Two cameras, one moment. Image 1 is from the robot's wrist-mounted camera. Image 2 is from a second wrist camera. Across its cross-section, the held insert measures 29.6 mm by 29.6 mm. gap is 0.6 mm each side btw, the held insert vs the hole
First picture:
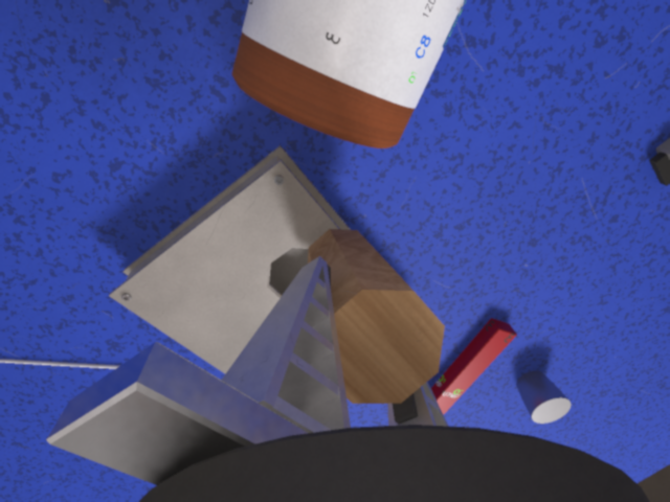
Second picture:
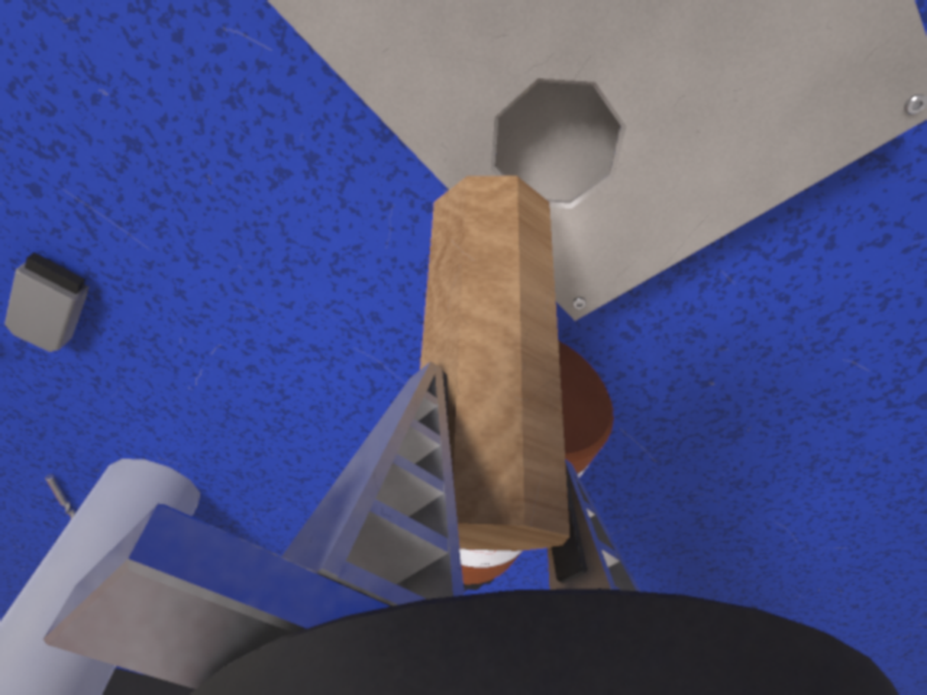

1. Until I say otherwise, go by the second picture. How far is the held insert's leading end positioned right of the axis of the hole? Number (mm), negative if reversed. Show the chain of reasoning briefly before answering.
Tip at (491, 218), hole at (555, 148)
Gap along the axis ≈ 9.6 mm
Pushed straight in, it lands at (493, 201)
Its miss has a component of 61.2 px left
Scale that way ≈ 3.73 px/mm
Offset = 61.2 / 3.73 = 16.4 mm
Answer: -16.4
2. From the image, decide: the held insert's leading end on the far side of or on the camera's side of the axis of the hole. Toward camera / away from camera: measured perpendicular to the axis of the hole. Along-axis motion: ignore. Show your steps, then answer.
The second picture: tip at (491, 218), hole at (555, 148)
The first picture: tip at (340, 262), hole at (302, 277)
Let g be the gap along the axis, d the offset away from the second picture's camera, and s the offset to the right in the second picture
s ≈ -16.4 mm
In the second picture it looks 14.9 mm out along the axis: 0.37 g + 0.92 d + 0.14 s = 14.9
In the first picture it looks -4.9 mm out along the axis: 0.59 g - 0.81 d - 0.08 s = -4.9
Solving: g = 9.7 mm, d = 14.8 mm
Answer: Far side
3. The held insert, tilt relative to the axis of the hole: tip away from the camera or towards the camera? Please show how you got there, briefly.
If it were straight, the held insert would be seen about 29° from end-on
It's seen about 47° from end-on
Its tail end leans 47 - 29 = 18° away from the camera, so its tip points towards the camera
Answer: Towards
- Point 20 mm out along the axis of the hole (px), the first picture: (304, 303)
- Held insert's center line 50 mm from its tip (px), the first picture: (359, 302)
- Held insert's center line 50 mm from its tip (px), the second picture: (489, 389)
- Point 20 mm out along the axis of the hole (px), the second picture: (558, 182)
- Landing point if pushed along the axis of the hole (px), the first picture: (338, 250)
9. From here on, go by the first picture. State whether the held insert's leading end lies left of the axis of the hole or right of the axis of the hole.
Right
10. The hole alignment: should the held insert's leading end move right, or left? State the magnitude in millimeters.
Left, 18.9 mm
